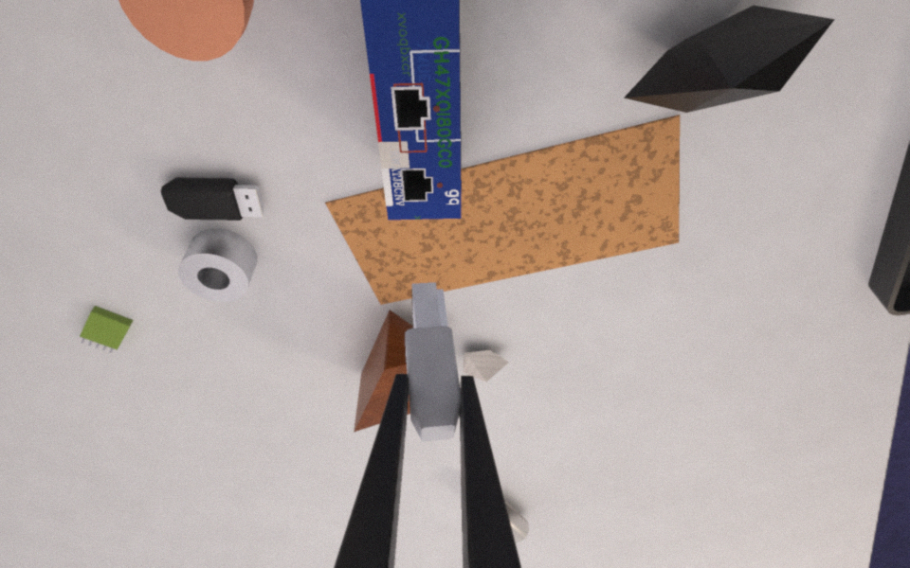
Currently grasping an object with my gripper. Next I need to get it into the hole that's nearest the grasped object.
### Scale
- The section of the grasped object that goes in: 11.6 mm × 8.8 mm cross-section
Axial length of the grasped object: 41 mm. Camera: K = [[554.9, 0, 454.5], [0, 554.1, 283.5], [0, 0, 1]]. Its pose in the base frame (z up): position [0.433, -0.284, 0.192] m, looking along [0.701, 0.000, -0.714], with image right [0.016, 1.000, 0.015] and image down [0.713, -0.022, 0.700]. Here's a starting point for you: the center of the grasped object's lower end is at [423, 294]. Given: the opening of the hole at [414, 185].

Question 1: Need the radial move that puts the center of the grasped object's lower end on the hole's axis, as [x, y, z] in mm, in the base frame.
[-6.0, -4.0, 0.0]

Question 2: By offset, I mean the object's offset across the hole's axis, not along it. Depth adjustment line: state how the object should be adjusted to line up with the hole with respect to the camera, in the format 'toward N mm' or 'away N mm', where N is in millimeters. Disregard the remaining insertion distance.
toward 5.6 mm

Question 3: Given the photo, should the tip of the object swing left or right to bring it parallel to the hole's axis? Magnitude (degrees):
right, 7°

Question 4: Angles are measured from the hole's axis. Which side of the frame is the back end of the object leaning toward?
Right

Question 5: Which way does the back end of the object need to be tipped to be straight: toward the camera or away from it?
The back end needs to be tipped toward the camera.

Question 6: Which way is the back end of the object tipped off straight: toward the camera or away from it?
The back end is tipped away from the camera.

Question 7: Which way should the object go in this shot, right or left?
It should go left.

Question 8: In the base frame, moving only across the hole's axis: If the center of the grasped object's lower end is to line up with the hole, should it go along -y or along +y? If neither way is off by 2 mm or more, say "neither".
-y
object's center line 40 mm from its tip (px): [437, 427]
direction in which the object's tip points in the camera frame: [-0.12, -0.80, 0.59]
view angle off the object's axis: 54°
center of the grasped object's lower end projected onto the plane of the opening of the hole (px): [426, 199]
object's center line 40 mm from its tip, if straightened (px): [419, 416]
